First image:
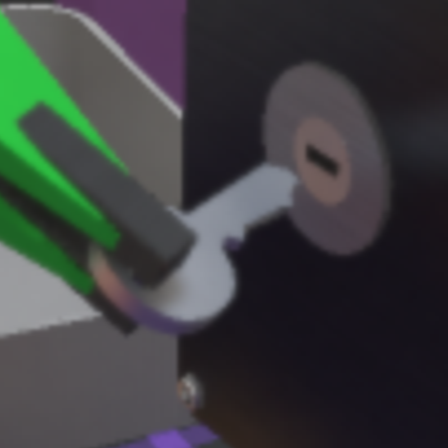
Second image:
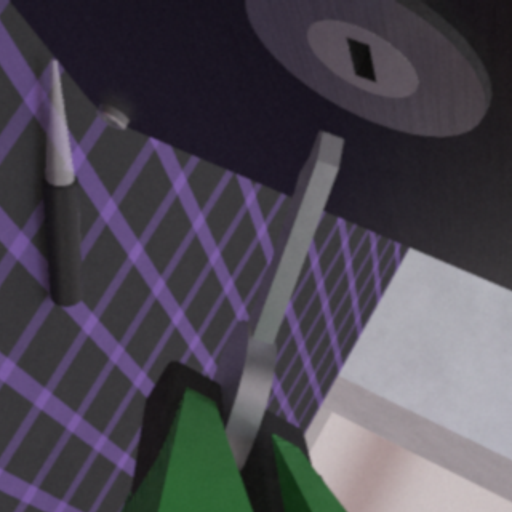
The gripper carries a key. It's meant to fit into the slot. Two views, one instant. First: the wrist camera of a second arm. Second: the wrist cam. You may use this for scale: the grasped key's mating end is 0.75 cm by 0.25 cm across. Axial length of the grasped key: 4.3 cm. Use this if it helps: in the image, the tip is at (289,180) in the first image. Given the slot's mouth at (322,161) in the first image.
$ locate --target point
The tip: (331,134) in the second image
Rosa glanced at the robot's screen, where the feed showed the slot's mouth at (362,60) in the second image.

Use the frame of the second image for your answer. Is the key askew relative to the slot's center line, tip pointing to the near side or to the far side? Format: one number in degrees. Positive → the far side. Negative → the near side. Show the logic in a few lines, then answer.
If it were straight, the key would be seen about 70° from end-on
It's seen about 90° from end-on
Its back end leans 90 - 70 = 20° to the far side, so its tip points to the near side
=> -20

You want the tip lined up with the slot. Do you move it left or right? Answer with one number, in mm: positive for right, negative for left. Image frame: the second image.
-0.9

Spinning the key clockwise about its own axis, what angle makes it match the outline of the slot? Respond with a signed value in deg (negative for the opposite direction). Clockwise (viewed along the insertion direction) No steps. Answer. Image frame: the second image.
-30

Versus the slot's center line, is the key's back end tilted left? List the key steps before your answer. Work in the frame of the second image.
Tip at (331,134)
30 mm back along its center line: (242,377)
If it were straight, that would be at (204,370)
The difference has a component of 39.5 px right
At about 8.71 px/mm, that's 39.5 / 8.71 = 4.5 mm
Its back end leans asin(4.5 / 30) = 9° that way, so its tip points left
=> No

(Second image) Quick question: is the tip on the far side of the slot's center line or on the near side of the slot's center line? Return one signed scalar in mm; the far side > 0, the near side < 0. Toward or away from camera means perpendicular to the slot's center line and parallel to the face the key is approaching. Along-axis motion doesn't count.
+2.3

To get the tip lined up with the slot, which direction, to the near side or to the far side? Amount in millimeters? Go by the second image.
Near side, 2.3 mm

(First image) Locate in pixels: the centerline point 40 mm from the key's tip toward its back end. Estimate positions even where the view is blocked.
(133,287)

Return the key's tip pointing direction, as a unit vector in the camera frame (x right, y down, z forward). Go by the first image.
[0.48, -0.45, 0.75]

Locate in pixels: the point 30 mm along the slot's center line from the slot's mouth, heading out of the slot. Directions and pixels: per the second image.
(233,298)

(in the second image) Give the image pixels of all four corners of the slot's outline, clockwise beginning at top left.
(346,36), (369,44), (377,82), (355,74)

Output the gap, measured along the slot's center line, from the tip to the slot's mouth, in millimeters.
8.2 mm

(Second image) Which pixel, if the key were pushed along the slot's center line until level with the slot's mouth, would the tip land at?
(365,72)

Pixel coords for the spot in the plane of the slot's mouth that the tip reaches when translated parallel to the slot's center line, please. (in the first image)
(332,167)

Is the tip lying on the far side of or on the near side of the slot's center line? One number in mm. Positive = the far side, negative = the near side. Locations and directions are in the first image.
-2.1

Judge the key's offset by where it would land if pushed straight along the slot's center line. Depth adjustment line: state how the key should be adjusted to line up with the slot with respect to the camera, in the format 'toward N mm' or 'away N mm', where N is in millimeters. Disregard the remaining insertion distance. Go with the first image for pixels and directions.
away 2.1 mm
